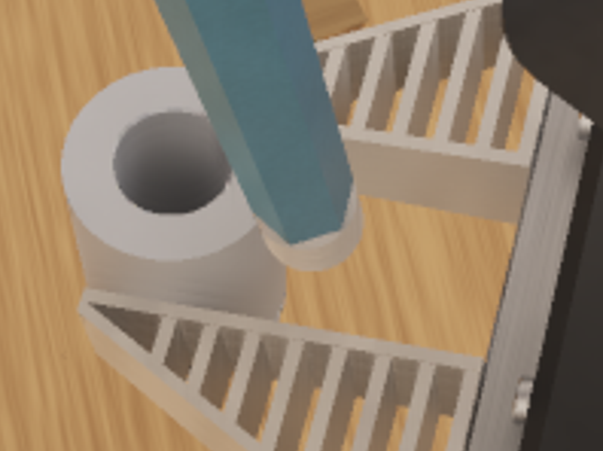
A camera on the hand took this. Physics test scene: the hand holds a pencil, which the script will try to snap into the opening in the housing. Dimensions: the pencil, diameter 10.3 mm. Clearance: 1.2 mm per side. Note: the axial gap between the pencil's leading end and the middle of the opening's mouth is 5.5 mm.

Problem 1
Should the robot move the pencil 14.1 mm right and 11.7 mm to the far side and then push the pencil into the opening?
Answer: Not yet. That move goes the wrong way. Tilt the pencil's rear end 7 degrees right and 9 degrees to the far side, pivoting on its leading end. Shift the pencil 14.1 mm left and 11.7 mm to the far side. Then push it straight in.
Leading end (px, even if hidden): (314, 225)
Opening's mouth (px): (172, 161)
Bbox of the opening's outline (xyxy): [113, 110, 231, 213]
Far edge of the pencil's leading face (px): (310, 187)
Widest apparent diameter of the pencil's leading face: 82 px
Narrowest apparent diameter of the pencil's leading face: 77 px
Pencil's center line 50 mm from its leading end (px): (239, 27)
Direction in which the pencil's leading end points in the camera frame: [0.11, 0.27, 0.96]
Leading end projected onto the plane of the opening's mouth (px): (314, 250)
